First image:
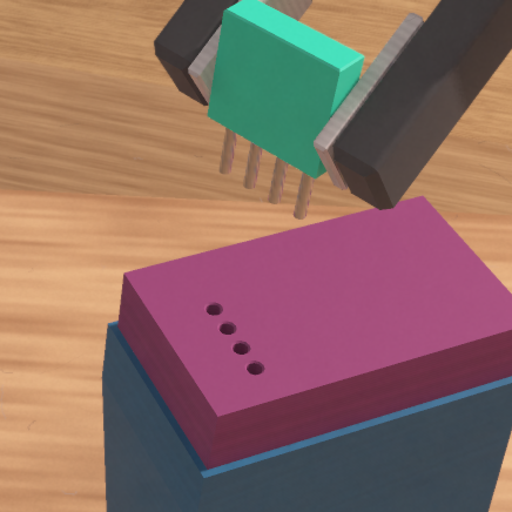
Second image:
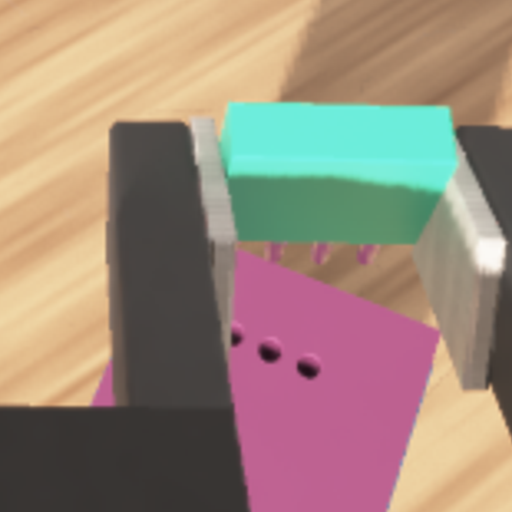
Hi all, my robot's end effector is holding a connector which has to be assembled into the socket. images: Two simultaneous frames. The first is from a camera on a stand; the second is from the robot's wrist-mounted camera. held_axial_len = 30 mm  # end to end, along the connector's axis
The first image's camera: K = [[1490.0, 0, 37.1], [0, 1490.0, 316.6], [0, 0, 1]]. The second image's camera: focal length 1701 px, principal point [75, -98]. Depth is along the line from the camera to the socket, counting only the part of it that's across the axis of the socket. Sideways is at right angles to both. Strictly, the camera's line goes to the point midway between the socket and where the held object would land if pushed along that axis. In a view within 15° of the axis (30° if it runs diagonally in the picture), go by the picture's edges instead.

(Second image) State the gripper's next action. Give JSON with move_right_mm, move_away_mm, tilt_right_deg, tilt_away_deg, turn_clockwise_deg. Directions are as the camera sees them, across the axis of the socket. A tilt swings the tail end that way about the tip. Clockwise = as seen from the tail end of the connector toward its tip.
{"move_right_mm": -1.8, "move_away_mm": 1.3, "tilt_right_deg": -1, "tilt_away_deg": 1, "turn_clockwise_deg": 23}
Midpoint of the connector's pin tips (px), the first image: [261, 192]
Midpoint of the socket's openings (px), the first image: [233, 337]
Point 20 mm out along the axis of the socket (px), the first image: [250, 252]
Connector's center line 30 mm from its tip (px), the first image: [293, 32]
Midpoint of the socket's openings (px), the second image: [251, 342]
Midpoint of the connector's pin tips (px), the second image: [295, 254]
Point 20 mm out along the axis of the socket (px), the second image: [271, 278]
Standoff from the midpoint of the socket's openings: 31.0 mm
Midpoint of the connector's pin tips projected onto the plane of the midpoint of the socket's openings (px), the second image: [261, 356]
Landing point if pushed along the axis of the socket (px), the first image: [235, 329]
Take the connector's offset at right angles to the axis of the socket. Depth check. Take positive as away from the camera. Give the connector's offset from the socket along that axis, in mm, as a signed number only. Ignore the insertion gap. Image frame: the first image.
+2.2
